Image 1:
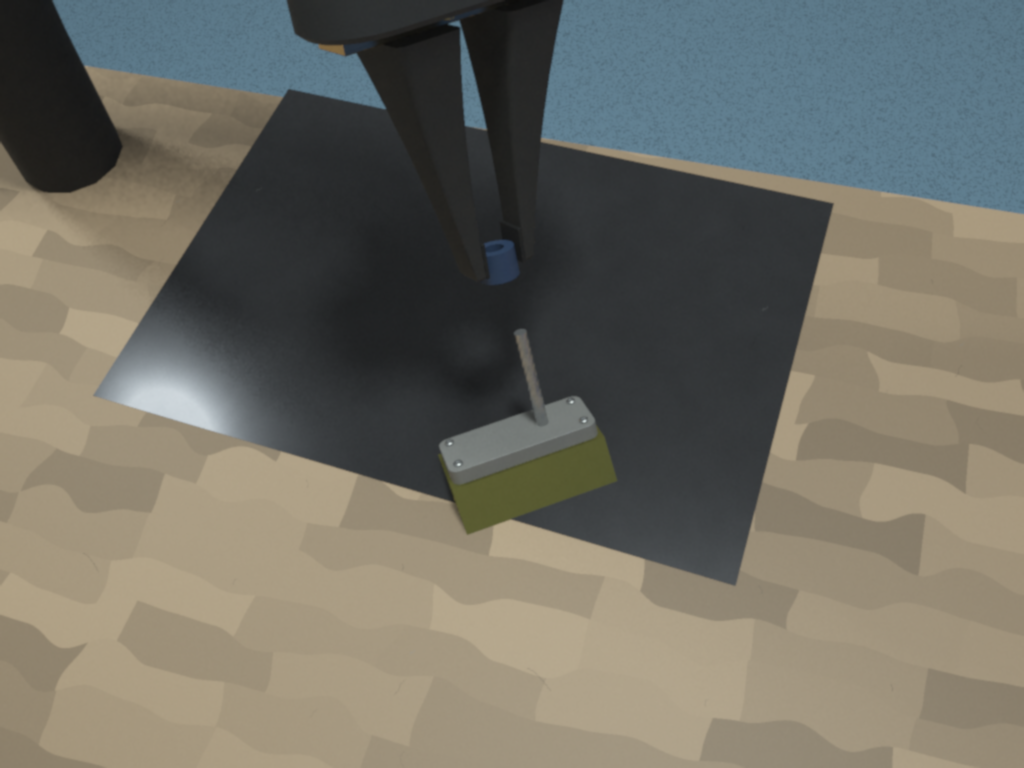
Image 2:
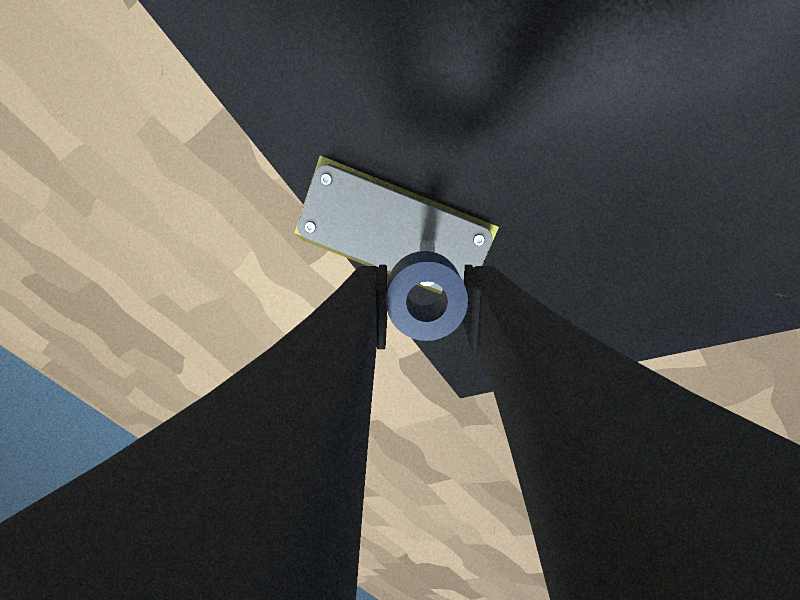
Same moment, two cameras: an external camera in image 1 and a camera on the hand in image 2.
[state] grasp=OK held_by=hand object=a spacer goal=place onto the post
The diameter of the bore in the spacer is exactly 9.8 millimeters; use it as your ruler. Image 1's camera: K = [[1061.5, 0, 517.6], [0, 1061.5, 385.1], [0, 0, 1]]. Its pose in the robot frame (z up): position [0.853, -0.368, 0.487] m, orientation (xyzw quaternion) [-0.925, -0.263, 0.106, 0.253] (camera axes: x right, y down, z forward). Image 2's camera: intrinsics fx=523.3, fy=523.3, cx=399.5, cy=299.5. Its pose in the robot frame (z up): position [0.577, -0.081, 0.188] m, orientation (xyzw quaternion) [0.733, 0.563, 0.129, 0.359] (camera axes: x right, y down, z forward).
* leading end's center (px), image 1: (499, 276)
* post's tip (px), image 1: (520, 332)
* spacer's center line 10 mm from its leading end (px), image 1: (495, 257)
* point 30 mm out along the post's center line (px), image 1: (506, 277)
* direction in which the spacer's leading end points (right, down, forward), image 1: [0.19, 0.86, 0.47]
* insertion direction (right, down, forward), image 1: [0.22, 0.84, 0.50]
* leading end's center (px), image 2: (424, 287)
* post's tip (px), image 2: (427, 276)
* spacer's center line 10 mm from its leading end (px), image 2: (425, 296)
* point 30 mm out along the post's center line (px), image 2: (427, 304)
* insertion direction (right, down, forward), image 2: [0.05, -0.28, 0.96]
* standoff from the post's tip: 29.5 mm
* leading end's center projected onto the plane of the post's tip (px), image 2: (424, 262)
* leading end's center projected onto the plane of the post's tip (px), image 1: (513, 330)
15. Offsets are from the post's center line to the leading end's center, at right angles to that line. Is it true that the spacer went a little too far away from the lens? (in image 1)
Yes
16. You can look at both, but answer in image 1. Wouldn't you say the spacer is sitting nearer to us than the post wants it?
No
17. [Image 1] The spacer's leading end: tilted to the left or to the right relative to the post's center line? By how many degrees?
2° left
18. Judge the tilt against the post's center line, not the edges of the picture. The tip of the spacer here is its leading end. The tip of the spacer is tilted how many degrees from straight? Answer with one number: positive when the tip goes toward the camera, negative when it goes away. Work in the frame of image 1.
+3°
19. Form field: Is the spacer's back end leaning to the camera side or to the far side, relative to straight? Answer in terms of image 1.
The back end leans 3° to the far side.
